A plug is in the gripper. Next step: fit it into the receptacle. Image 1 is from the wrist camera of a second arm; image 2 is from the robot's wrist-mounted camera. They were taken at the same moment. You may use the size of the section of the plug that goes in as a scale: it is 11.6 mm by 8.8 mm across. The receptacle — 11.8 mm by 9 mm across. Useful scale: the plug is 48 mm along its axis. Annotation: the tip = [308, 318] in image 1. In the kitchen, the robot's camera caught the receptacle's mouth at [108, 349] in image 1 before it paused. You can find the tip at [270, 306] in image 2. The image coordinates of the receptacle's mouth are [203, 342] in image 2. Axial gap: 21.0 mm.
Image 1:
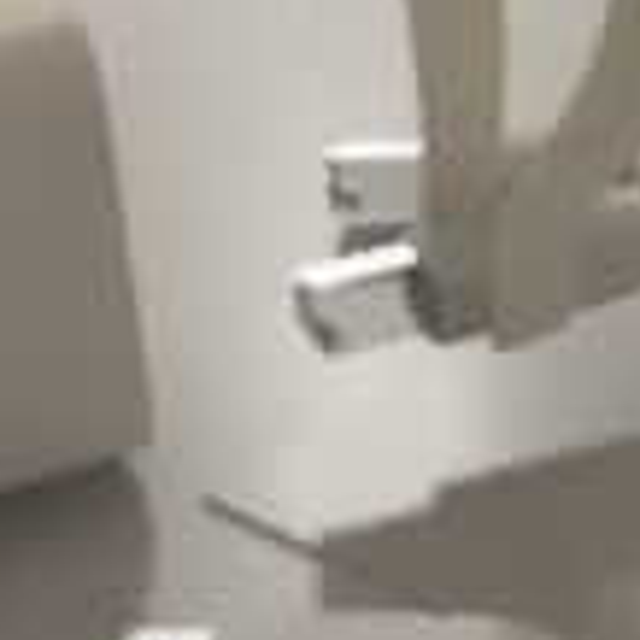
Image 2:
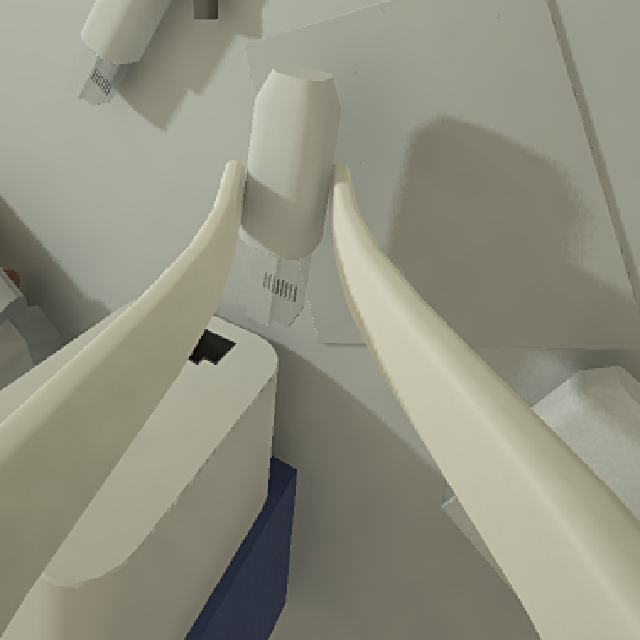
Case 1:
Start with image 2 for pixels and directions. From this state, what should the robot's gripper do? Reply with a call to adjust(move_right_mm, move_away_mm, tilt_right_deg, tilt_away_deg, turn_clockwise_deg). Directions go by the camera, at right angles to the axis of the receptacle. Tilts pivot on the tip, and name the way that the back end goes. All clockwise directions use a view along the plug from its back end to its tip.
adjust(-13.8, 16.9, -3, 3, 1)
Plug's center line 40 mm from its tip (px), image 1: [596, 244]
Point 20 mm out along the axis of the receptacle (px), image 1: [249, 311]
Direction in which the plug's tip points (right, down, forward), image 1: [-0.94, 0.23, -0.27]
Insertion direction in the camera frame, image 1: [-0.91, 0.23, -0.34]
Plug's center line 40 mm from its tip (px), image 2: [297, 115]
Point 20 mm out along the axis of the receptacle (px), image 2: [208, 262]
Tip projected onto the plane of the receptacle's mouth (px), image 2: [263, 402]
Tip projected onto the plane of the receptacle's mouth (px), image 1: [150, 361]
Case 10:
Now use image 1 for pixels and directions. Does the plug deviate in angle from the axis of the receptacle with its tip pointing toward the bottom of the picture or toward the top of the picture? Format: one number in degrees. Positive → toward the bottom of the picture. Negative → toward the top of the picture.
-1
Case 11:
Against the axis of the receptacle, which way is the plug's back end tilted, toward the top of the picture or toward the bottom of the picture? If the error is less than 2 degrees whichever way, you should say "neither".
neither
